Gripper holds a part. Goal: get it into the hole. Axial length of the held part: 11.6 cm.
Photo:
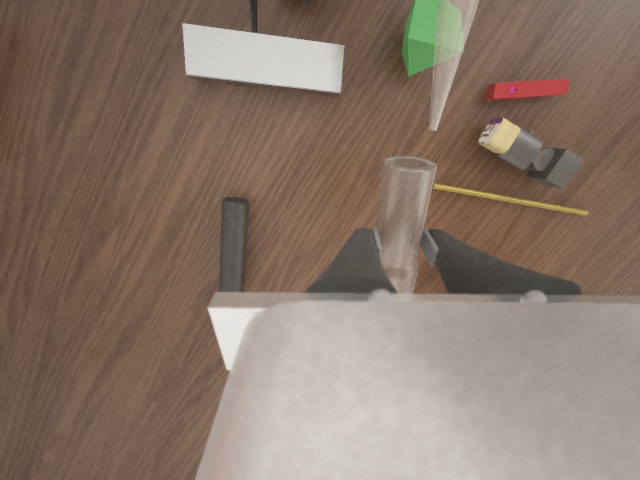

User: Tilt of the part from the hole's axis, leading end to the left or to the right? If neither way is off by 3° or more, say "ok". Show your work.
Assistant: Leading end at (432, 130)
20 mm back along its center line: (447, 56)
If it were straight, that would be at (447, 56)
The difference has a component of 0.1 px to the right
At about 3.68 px/mm, that's 0.1 / 3.68 = 0.0 mm
Its back end leans asin(0.0 / 20) = 0° that way
So: ok

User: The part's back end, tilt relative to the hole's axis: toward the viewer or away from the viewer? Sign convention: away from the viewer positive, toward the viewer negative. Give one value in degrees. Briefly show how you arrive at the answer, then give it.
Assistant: If it were straight, the part would be seen about 82° from end-on
It's seen about 83° from end-on
Its back end leans 83 - 82 = 1° away from the viewer, so its leading end points toward the viewer
So: 1

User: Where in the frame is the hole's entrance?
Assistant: (409, 162)

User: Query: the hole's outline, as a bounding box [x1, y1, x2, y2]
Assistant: [391, 158, 427, 167]

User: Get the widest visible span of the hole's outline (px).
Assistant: 36

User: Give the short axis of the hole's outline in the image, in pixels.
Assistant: 9

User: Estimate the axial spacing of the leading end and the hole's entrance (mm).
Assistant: 11.4

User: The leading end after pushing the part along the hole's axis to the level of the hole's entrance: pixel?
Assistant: (425, 164)
